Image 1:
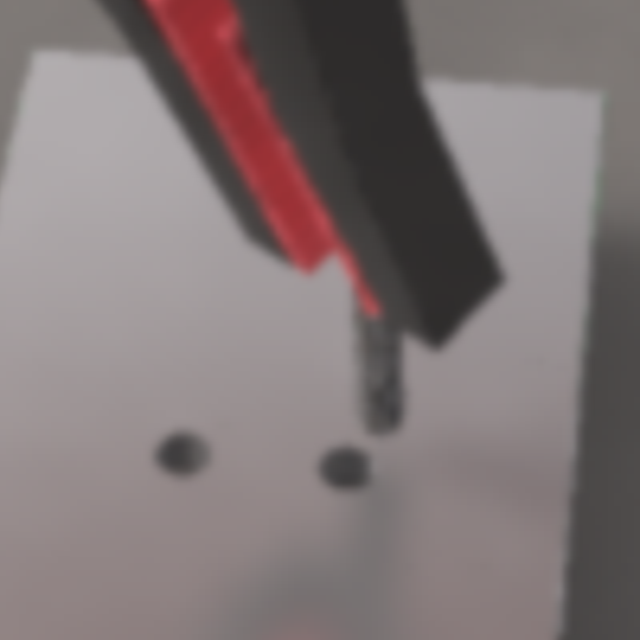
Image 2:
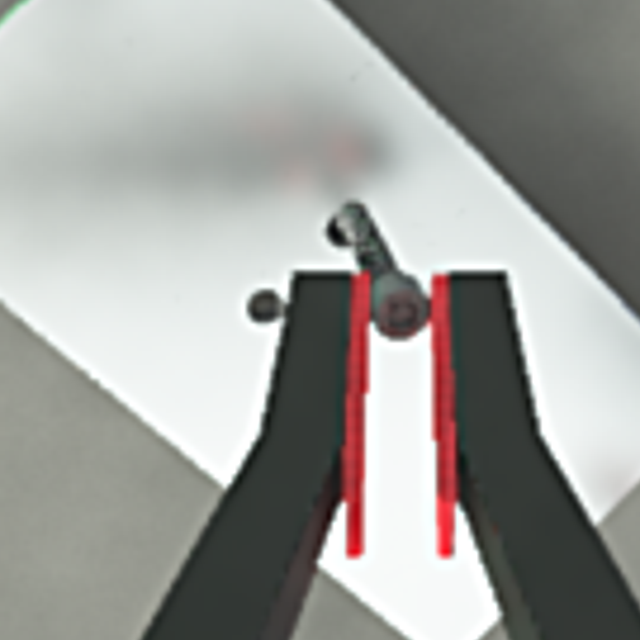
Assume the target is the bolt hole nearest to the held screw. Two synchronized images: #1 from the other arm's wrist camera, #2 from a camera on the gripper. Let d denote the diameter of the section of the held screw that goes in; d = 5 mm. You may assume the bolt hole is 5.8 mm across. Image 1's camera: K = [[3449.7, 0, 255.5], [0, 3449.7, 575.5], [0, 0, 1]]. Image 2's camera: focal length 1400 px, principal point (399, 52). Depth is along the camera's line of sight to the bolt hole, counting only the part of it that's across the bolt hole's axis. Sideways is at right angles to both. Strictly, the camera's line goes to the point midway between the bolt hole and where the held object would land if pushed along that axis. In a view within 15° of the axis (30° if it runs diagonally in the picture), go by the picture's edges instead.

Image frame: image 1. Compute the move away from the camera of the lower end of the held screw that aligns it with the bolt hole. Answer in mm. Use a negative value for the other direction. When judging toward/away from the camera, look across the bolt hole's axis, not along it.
-2.4
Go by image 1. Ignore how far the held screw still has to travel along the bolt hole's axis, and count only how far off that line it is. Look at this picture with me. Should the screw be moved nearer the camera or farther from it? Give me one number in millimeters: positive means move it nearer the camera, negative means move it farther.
+2.4 mm
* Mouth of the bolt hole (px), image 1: (347, 468)
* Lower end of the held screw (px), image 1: (380, 419)
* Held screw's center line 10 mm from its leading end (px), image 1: (378, 351)
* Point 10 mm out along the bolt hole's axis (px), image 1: (347, 400)
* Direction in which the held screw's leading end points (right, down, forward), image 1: [0.04, 0.61, 0.79]
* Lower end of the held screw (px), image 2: (352, 216)
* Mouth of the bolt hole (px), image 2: (344, 230)
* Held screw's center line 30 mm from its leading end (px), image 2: (399, 308)
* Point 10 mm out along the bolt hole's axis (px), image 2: (357, 256)
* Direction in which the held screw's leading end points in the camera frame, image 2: [-0.23, -0.27, 0.94]
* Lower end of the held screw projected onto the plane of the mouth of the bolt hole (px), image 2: (346, 205)
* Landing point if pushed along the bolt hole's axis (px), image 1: (379, 450)
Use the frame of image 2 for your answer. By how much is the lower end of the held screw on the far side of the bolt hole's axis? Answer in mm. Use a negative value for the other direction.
-3.4
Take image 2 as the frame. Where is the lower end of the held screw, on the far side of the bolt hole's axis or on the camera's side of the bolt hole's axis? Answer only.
Camera's side
